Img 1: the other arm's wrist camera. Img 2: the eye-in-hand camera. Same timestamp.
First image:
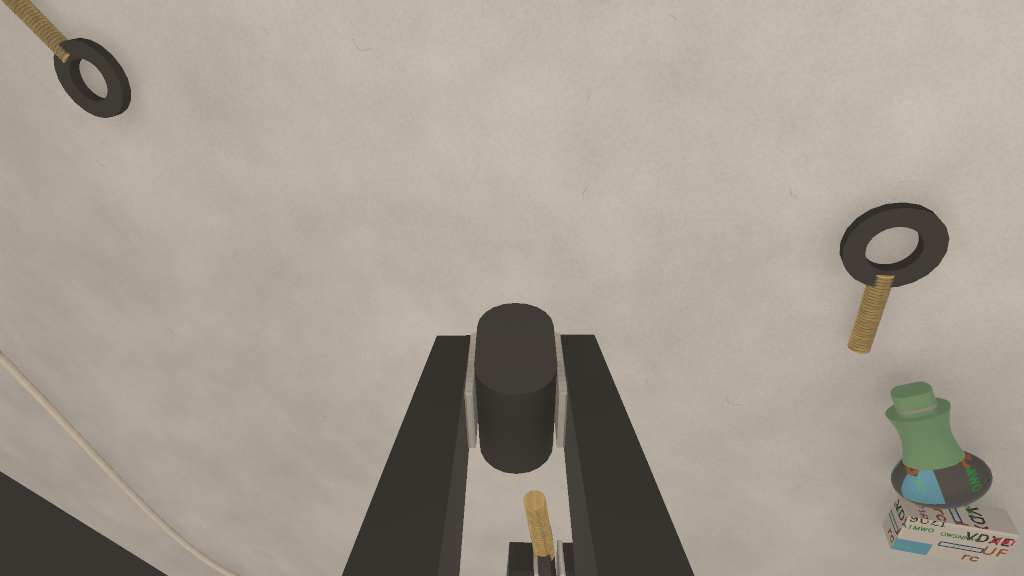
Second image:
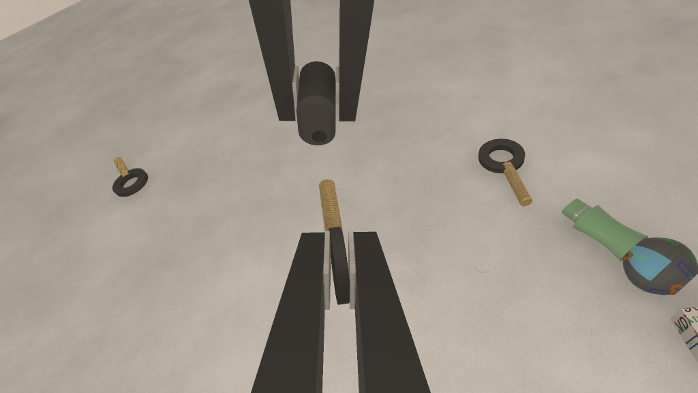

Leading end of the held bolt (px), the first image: [534, 499]
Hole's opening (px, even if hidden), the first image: [520, 407]
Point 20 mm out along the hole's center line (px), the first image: [520, 460]
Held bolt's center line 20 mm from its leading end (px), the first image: [542, 542]
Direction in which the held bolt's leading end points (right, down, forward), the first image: [-0.14, -0.82, -0.56]
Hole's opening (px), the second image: [319, 136]
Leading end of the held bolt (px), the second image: [326, 184]
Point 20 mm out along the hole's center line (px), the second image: [318, 171]
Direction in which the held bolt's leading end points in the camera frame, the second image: [-0.15, -0.76, 0.63]
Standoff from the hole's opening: 30.2 mm
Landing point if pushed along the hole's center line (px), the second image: [327, 128]
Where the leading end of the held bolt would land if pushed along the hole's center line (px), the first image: [536, 422]
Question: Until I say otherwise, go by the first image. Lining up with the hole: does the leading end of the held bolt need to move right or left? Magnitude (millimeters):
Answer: 3.6 mm left
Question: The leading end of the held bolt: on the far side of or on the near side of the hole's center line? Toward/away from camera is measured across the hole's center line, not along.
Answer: Near side
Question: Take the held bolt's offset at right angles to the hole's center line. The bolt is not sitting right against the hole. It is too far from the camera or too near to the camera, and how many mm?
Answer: Too near to the camera, by 4.4 mm.
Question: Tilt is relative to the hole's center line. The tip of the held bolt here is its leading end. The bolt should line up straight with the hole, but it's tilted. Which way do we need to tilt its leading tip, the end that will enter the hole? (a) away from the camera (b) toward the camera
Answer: b
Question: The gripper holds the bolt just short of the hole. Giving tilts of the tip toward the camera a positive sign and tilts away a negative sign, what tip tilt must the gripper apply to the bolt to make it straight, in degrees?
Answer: +2°
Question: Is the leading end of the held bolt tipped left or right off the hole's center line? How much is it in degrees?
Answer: 7 deg left
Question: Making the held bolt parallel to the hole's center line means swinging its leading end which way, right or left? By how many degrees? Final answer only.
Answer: 7 deg right
